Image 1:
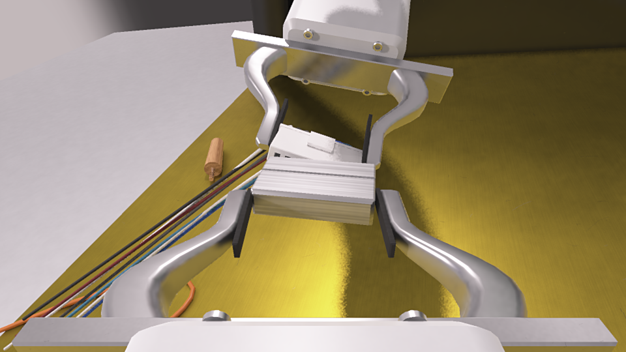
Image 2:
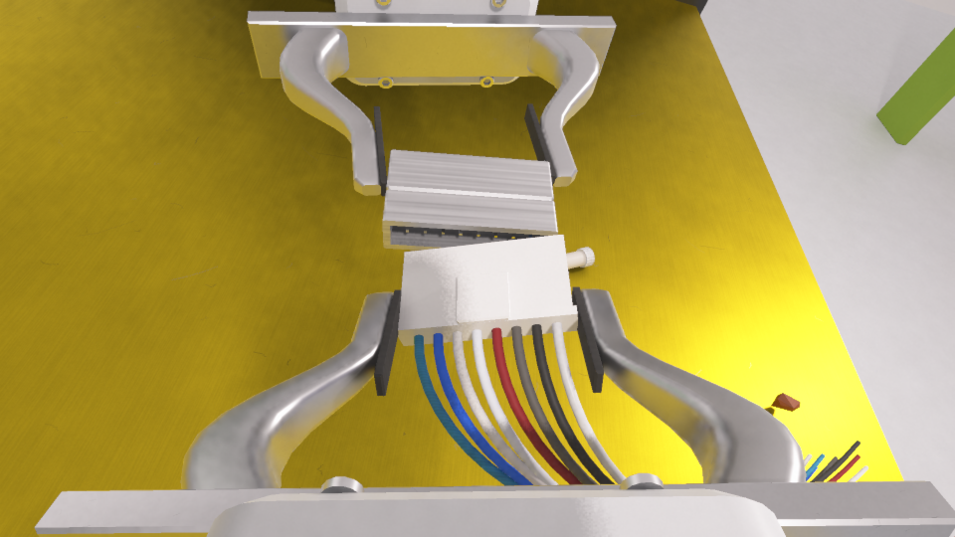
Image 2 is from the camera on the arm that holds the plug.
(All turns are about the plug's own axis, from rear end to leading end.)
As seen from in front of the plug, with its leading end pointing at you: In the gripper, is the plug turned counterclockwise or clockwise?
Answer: Clockwise
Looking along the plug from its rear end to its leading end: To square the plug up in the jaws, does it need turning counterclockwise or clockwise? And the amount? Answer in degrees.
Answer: Clockwise, 8°
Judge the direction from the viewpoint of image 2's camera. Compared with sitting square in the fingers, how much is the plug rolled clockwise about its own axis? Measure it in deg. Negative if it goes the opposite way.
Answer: -8
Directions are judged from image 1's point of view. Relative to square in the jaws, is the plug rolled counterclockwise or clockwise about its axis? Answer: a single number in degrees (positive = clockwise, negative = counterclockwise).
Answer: 8
